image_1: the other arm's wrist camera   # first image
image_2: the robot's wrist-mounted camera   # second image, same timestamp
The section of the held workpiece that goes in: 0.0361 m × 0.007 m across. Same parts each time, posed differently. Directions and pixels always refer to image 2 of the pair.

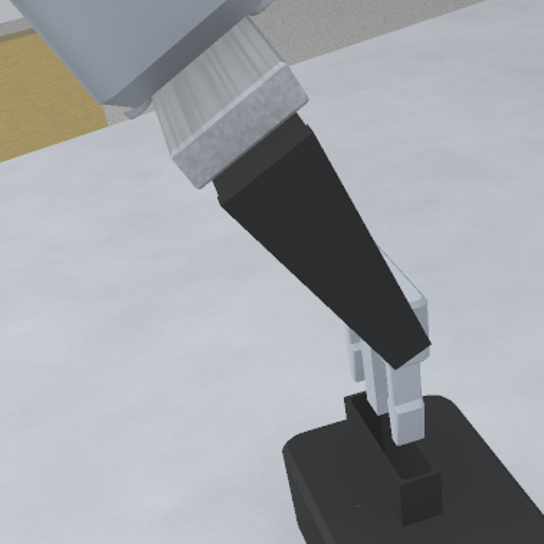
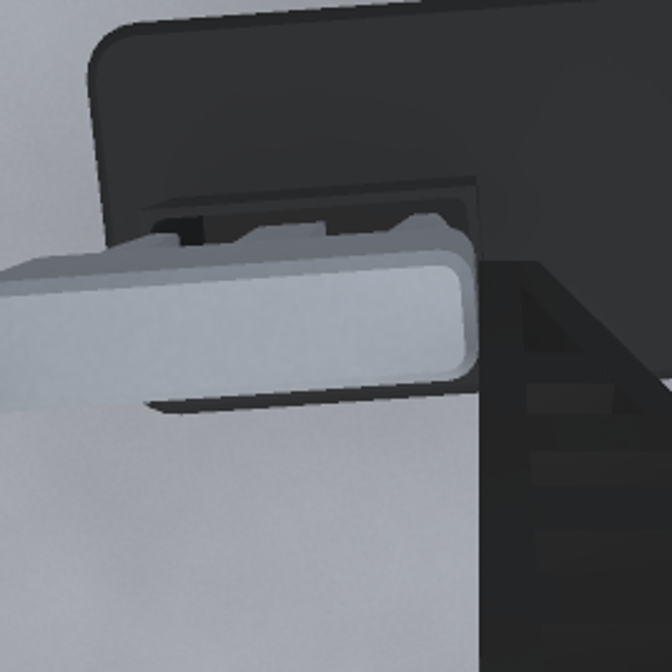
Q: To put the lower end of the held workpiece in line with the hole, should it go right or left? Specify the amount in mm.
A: right, 0.3 mm
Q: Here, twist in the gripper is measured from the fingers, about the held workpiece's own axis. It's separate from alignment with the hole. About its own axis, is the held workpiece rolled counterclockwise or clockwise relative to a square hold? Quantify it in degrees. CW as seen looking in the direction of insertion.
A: counterclockwise, 4.3 degrees
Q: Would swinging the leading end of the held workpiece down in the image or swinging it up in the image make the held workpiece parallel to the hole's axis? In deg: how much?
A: 0.0 degrees
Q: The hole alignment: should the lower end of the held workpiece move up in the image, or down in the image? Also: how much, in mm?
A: up, 0.1 mm
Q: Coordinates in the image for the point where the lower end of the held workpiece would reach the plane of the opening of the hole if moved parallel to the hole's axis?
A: [308, 244]
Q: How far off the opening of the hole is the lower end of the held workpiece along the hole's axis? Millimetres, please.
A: 8.2 mm

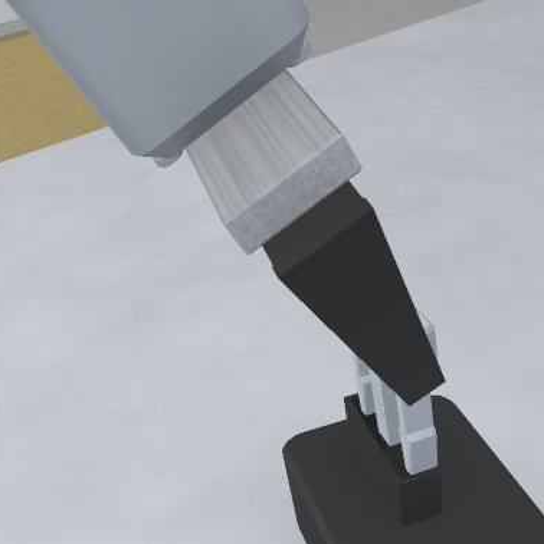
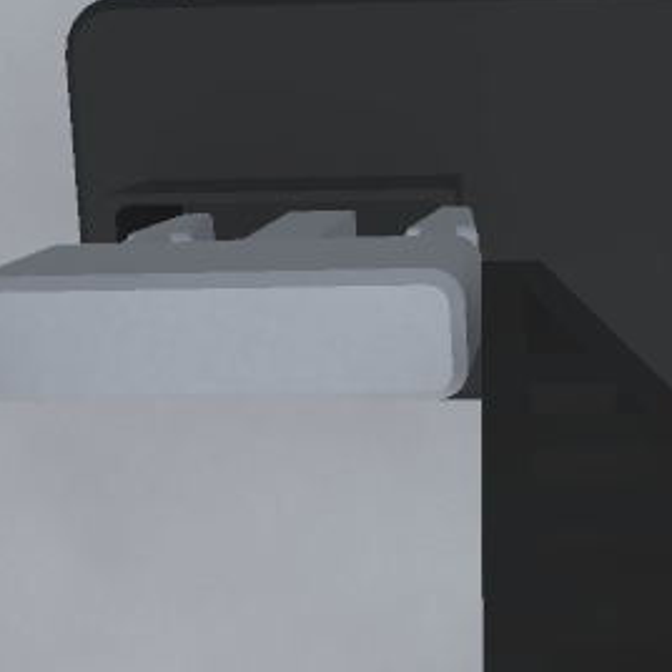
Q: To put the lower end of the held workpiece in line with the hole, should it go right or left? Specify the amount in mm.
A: left, 5.8 mm
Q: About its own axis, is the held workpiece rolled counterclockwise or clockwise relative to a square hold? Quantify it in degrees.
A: counterclockwise, 2.7 degrees
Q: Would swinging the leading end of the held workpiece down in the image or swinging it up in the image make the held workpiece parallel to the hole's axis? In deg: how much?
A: down, 1.4 degrees
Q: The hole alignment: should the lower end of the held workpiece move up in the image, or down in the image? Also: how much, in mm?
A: down, 0.3 mm
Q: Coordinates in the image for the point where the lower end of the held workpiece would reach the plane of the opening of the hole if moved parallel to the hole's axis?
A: [330, 237]
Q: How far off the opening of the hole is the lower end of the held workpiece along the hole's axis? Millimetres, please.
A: 2.9 mm

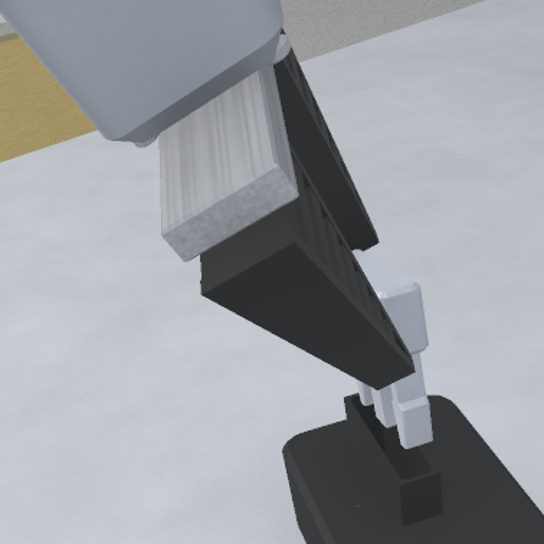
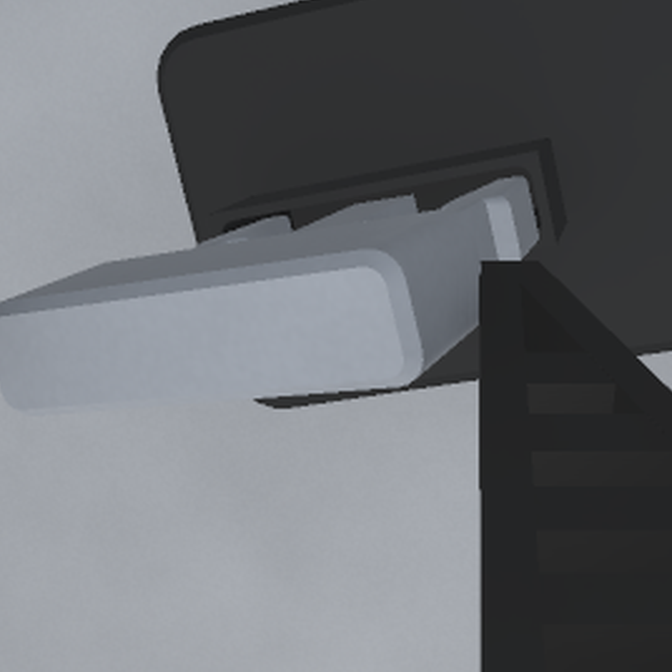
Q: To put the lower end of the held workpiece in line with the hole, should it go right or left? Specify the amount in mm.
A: left, 3.5 mm
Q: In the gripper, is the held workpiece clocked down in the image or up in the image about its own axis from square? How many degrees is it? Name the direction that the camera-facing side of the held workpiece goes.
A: up, 13.4 degrees
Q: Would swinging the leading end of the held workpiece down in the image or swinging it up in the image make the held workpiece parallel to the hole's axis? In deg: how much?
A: down, 3.2 degrees
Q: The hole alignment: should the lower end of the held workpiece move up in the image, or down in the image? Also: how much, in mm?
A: down, 1.3 mm
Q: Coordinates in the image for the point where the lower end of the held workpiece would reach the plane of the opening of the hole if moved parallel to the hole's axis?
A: [407, 219]
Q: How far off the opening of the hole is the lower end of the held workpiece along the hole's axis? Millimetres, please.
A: 6.2 mm
